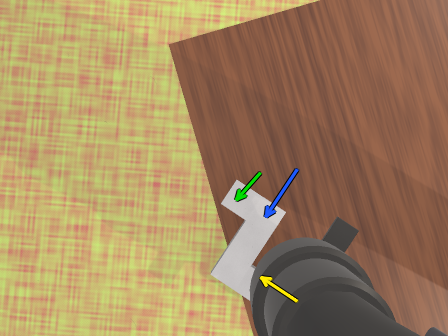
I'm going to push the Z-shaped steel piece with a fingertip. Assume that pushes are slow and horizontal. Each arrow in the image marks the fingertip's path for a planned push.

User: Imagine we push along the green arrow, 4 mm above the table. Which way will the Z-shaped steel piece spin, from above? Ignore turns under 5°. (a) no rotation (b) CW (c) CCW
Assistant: c
